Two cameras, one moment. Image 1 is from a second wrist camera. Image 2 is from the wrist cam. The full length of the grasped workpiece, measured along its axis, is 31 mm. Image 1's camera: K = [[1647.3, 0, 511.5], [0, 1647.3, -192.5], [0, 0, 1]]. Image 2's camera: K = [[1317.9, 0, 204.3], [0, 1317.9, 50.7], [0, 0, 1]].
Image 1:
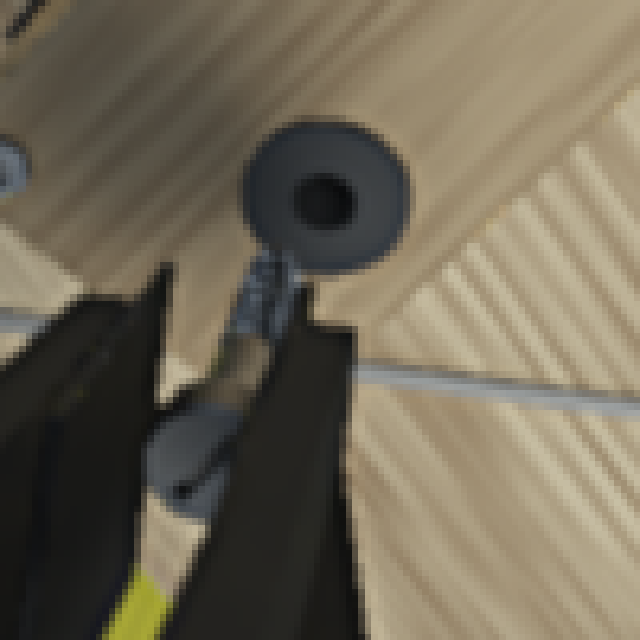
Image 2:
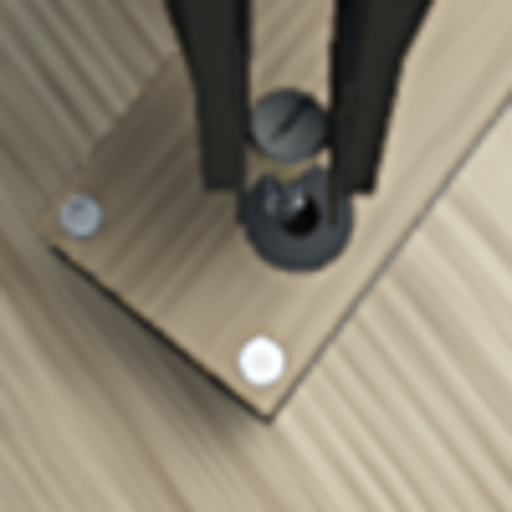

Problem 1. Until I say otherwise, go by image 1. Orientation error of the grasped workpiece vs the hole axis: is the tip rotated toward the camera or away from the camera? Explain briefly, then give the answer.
If it were straight, the grasped workpiece would be seen about 35° from end-on
It's seen about 27° from end-on
Its back end leans 35 - 27 = 8° toward the camera, so its tip points away from the camera
=> Away
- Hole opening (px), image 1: (325, 202)
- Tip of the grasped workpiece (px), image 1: (275, 271)
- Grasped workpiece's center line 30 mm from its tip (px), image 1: (208, 460)
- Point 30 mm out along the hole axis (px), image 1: (269, 405)
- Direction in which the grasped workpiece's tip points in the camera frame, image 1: [0.02, -0.17, 0.98]
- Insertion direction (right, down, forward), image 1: [0.04, -0.31, 0.95]
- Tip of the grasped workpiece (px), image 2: (283, 201)
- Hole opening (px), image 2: (299, 215)
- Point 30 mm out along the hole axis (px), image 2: (306, 180)
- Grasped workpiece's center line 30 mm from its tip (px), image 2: (289, 125)
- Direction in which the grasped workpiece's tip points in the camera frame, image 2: [0.03, 0.40, 0.92]
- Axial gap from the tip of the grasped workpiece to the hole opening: 12.3 mm
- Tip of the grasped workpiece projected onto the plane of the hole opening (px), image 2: (281, 214)
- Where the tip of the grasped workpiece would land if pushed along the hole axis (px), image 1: (298, 198)

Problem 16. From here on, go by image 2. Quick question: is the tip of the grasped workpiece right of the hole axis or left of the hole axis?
Left

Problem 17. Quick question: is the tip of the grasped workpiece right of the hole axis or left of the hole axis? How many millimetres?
Left, 2.6 mm

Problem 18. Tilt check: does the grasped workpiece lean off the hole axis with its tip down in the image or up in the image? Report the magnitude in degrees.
Down, 8°
